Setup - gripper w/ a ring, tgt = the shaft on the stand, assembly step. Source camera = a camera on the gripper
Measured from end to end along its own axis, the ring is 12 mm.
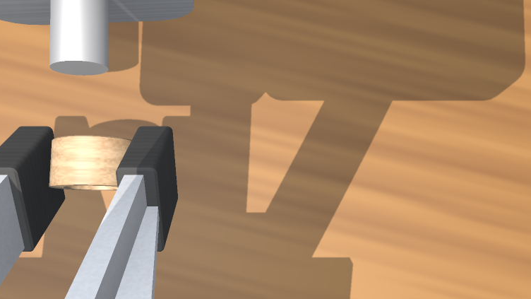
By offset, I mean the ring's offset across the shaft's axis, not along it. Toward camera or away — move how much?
2.8 mm toward the camera.
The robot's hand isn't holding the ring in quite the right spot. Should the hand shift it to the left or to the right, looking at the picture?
It should shift it to the left.
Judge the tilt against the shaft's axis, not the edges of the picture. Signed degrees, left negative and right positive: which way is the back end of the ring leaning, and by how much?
-2.4°
